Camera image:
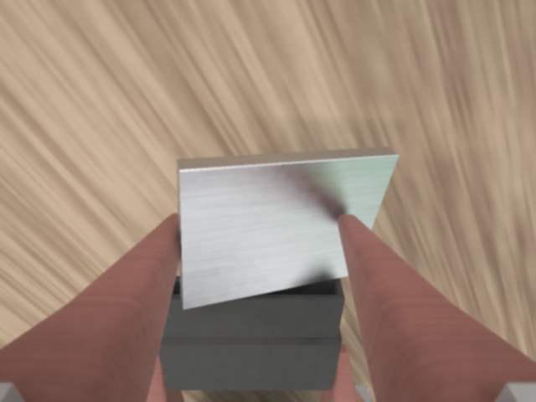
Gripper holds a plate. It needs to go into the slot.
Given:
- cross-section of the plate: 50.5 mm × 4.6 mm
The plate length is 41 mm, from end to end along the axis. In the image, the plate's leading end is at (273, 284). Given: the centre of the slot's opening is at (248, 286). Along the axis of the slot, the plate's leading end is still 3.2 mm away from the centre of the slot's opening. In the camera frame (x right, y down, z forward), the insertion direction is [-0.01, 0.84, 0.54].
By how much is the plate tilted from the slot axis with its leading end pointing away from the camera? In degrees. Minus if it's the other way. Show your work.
Leading end at (273, 284)
30 mm back along its center line: (289, 197)
If it were straight, that would be at (276, 194)
The difference has a component of 3.1 px nearer to the camera
At about 2.27 px/mm, that's 3.1 / 2.27 = 1.4 mm
Its tail end leans asin(1.4 / 30) = 3° that way, so its leading end points further from the camera
So: 3

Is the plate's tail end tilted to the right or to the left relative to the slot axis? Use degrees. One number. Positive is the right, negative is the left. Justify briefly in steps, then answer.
Leading end at (273, 284)
30 mm back along its center line: (289, 197)
If it were straight, that would be at (276, 194)
The difference has a component of 13.5 px to the right
At about 4.27 px/mm, that's 13.5 / 4.27 = 3.2 mm
Its tail end leans asin(3.2 / 30) = 6° that way, so its leading end points to the left
So: 6

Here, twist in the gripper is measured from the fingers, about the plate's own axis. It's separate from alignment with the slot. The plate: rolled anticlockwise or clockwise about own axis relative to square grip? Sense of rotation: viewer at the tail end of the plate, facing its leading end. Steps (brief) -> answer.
Across its leading end, its midline runs from (182, 302) to (350, 269)
Square in the fingers, that would run from (182, 277) to (360, 291)
So it's rolled about 19° anticlockwise
So: anticlockwise

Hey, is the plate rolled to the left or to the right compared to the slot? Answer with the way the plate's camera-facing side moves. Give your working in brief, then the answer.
Across its leading end, its midline runs from (182, 302) to (350, 269)
Matched to the slot, that would run from (182, 277) to (360, 291)
So it's rolled about 19° to the right
So: right

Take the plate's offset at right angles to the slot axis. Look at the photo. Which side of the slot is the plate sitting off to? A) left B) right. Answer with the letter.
B

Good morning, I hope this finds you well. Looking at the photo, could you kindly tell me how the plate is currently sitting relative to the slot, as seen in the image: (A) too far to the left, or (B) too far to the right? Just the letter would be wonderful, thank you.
B

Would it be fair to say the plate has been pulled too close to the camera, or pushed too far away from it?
pulled

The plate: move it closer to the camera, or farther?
Farther

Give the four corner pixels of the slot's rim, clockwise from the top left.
(162, 280), (333, 280), (336, 293), (158, 292)

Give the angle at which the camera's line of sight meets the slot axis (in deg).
44

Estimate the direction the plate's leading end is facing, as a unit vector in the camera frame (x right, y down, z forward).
[-0.12, 0.81, 0.57]

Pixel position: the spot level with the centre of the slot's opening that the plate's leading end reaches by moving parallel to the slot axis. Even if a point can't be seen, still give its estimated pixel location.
(273, 292)

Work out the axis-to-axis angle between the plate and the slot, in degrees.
7
